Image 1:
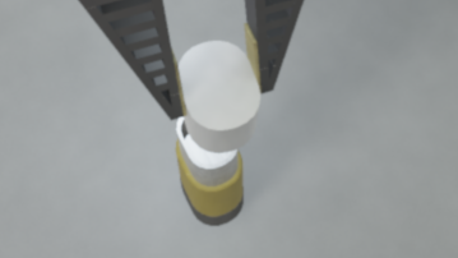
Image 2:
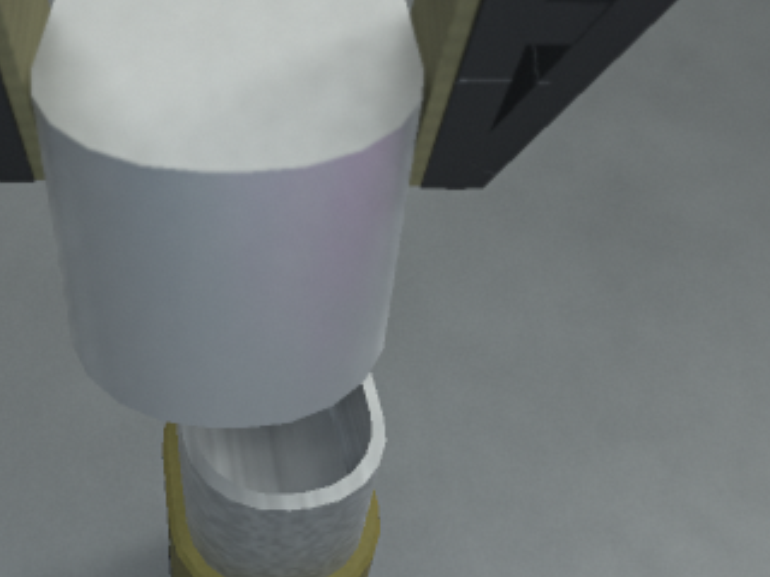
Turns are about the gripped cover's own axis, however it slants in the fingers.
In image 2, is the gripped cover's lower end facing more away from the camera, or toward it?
Away
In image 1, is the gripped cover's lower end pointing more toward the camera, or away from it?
Away
